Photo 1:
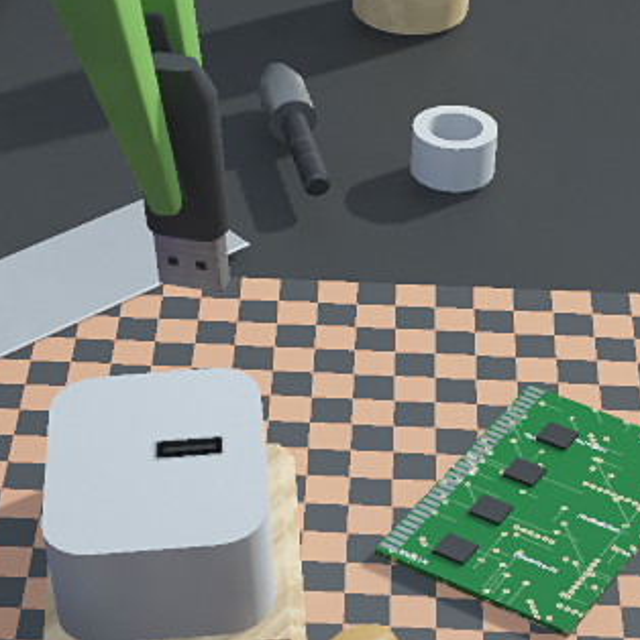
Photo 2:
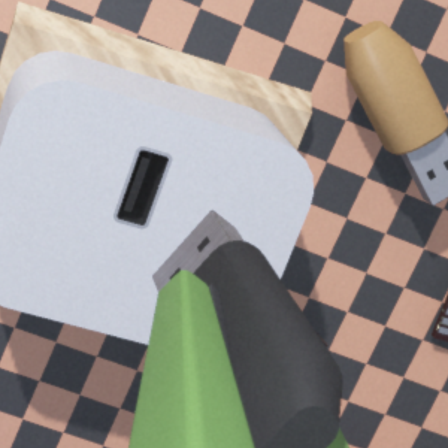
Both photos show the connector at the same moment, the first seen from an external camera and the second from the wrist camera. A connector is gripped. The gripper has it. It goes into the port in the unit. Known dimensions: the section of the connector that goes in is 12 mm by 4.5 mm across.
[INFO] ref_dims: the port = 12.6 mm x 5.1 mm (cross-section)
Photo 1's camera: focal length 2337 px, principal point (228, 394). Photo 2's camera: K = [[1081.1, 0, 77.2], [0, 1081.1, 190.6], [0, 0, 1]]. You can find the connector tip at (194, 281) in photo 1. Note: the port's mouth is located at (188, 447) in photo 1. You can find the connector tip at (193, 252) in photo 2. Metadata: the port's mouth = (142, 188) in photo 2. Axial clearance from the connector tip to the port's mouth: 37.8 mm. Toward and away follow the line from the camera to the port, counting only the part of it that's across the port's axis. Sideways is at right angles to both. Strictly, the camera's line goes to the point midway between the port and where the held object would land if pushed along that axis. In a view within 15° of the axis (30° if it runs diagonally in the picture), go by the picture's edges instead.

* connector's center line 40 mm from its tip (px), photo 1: (172, 89)
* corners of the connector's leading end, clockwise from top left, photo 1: (168, 269), (230, 279), (221, 294), (158, 284)
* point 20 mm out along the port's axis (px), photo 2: (159, 232)
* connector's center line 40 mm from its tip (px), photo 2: (277, 416)
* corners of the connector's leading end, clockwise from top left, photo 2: (211, 208), (236, 228), (176, 295), (150, 276)
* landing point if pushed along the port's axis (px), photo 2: (153, 162)
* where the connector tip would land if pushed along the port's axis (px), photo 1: (213, 447)
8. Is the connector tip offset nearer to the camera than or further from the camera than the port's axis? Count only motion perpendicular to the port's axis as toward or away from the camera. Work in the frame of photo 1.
nearer
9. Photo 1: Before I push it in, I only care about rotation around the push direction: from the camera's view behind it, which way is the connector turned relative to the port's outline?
Clockwise
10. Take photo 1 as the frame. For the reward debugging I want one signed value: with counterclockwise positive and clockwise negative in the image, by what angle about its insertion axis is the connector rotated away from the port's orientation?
-22°
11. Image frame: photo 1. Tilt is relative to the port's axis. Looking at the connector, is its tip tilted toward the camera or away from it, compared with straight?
away
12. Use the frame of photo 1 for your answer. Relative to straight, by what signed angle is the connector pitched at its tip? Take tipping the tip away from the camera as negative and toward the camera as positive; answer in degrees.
-2°
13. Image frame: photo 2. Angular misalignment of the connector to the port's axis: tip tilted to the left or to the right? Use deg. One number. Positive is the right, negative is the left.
-1
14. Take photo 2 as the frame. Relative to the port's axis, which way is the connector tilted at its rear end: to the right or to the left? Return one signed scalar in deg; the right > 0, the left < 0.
1
